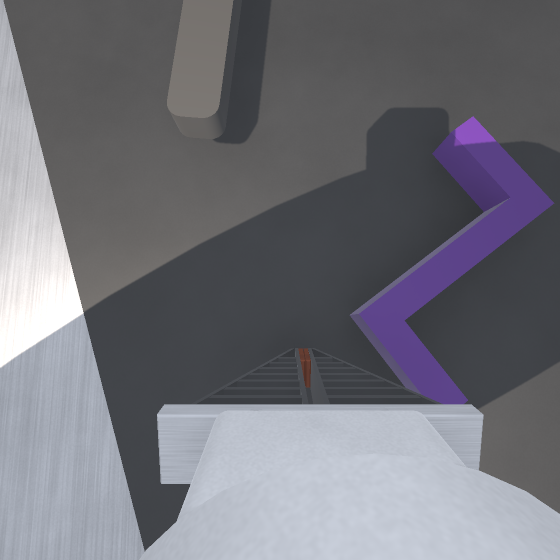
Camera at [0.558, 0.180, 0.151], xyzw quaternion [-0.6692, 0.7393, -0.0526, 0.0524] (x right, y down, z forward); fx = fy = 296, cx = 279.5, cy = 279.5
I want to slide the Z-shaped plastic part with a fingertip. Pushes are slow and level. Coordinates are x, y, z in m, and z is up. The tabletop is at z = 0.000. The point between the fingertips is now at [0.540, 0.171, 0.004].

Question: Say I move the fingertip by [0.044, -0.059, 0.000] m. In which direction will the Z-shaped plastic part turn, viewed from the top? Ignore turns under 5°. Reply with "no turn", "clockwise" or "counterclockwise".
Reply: clockwise

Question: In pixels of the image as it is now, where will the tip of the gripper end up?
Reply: [408, 258]

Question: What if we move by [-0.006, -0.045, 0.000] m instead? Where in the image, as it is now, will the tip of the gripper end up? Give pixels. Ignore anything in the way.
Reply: [396, 364]

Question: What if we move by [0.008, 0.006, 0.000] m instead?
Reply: [288, 344]
